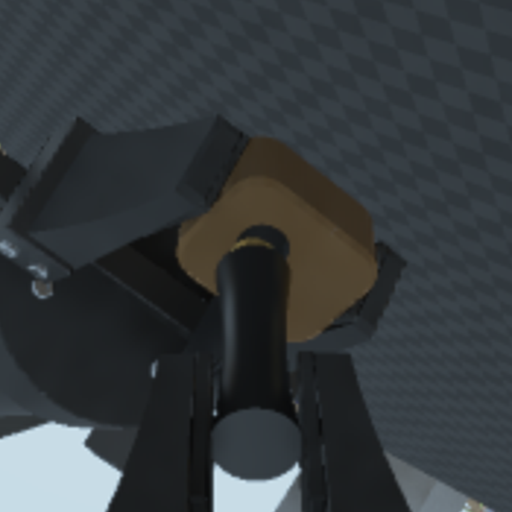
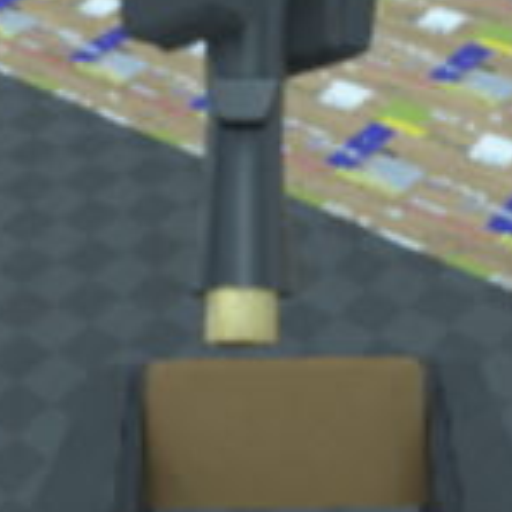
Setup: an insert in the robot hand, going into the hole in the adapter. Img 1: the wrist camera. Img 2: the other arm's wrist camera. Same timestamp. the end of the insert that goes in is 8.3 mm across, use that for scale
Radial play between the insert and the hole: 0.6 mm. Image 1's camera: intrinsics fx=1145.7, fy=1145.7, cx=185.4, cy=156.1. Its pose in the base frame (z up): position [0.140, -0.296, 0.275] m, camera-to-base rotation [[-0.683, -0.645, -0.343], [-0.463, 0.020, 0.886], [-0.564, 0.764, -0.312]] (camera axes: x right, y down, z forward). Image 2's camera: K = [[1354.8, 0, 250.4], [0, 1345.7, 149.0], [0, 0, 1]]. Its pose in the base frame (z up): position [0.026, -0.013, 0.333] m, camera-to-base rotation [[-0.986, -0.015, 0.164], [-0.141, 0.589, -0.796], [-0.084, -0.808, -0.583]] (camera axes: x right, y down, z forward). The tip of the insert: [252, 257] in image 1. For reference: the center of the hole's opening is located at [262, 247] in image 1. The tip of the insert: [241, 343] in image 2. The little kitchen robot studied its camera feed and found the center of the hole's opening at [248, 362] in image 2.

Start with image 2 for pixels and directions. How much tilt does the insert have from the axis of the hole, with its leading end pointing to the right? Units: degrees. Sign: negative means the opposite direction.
-2
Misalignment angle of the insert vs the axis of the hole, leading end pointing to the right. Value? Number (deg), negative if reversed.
-2
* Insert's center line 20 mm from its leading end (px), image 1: [253, 326]
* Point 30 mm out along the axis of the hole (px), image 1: [256, 356]
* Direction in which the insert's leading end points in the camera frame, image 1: [0.04, -0.46, 0.89]
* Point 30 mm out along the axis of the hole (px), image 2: [245, 118]
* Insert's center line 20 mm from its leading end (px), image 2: [243, 179]
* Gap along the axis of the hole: 2.2 mm
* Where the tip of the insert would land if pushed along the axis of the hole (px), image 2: [241, 362]
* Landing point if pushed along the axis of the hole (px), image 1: [253, 250]
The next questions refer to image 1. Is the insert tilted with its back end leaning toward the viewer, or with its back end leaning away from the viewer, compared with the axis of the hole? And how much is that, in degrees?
Toward, 1°
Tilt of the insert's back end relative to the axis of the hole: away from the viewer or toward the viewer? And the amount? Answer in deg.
Toward, 1°
